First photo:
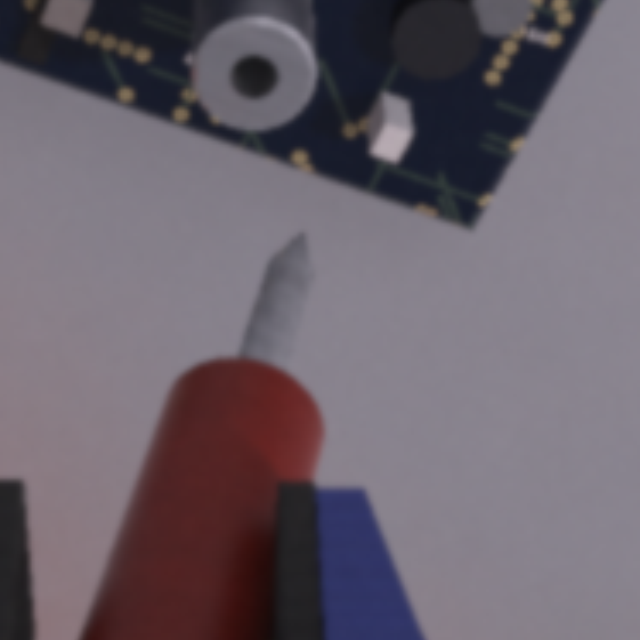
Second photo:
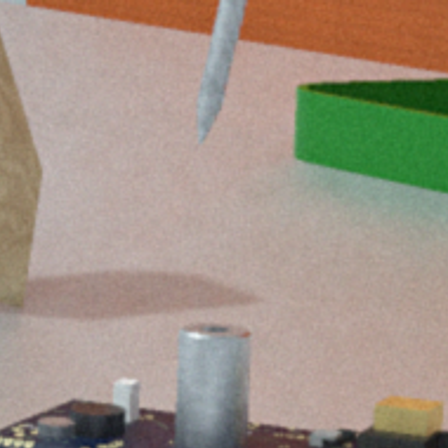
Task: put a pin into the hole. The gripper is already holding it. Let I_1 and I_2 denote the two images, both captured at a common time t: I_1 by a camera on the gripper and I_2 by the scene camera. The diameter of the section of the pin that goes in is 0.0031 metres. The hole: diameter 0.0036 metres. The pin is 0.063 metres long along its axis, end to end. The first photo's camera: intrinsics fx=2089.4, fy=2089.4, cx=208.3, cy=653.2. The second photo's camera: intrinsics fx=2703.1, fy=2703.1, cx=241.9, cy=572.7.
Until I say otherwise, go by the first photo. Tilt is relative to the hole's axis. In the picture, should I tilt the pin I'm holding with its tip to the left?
Yes
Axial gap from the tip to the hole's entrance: 23.1 mm
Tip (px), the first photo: [302, 235]
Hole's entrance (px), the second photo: [215, 329]
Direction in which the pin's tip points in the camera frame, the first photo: [0.19, -0.66, 0.72]
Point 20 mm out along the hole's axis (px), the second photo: [221, 169]
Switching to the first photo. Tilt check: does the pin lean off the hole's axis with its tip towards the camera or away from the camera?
Away
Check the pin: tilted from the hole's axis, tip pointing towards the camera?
No
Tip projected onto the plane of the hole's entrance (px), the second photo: [193, 330]
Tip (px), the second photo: [200, 144]
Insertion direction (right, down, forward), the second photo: [-0.04, 0.96, 0.27]
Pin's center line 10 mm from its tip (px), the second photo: [218, 63]
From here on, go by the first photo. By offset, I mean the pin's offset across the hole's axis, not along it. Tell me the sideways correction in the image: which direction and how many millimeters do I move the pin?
Left, 2.8 mm
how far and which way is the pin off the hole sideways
2.8 mm right
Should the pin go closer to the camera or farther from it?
Farther
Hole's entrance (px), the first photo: [254, 77]
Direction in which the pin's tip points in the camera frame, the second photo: [-0.23, 0.93, 0.29]
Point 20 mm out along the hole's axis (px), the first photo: [258, 227]
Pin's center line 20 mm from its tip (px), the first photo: [246, 414]
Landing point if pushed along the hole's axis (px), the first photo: [292, 60]
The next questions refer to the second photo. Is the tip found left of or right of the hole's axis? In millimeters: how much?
2.8 mm left
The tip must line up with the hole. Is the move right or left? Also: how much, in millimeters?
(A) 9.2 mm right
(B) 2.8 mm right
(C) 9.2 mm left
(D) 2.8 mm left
B
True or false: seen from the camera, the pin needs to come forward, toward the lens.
False
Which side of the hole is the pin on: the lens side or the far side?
the lens side
